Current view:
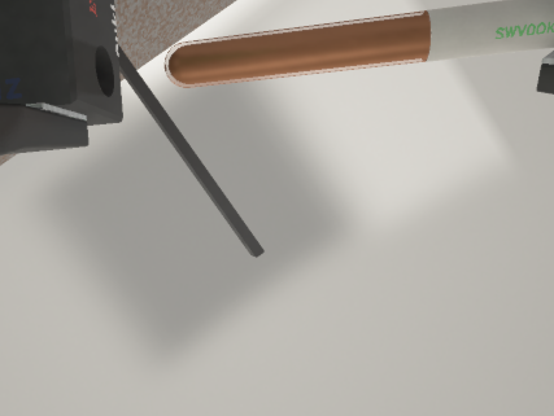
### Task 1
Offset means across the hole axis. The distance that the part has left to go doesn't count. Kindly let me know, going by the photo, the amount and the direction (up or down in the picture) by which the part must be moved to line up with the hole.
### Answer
Up, 0.6 mm
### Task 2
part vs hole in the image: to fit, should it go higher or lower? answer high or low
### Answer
high
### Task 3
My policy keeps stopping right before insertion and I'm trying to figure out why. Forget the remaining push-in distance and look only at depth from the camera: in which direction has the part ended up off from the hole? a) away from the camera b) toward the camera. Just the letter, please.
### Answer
a
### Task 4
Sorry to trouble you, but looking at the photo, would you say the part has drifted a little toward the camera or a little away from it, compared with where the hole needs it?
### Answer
away
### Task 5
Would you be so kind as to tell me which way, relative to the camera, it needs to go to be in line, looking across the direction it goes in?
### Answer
Toward the camera
